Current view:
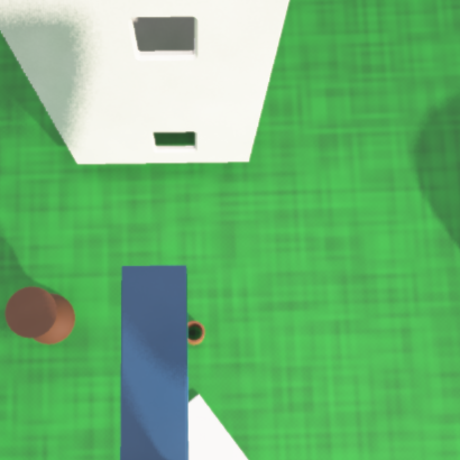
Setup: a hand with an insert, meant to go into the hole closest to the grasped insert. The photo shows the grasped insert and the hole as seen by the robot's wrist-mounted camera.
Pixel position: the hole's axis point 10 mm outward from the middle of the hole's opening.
(164, 69)

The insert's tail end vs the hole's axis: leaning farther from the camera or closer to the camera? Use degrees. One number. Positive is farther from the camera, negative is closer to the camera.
0.0

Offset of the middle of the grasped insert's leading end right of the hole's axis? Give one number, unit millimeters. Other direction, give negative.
-2.9

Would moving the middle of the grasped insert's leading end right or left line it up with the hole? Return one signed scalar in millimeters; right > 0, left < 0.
2.9

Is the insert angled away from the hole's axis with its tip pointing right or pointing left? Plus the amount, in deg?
0.0 deg

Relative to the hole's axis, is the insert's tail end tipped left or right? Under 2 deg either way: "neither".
neither

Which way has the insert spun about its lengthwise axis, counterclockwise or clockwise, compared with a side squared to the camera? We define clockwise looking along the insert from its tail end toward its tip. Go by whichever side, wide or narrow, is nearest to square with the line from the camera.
counterclockwise

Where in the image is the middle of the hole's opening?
(164, 40)

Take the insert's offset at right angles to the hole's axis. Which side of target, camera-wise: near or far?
Far.

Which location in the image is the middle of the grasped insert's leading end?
(156, 271)
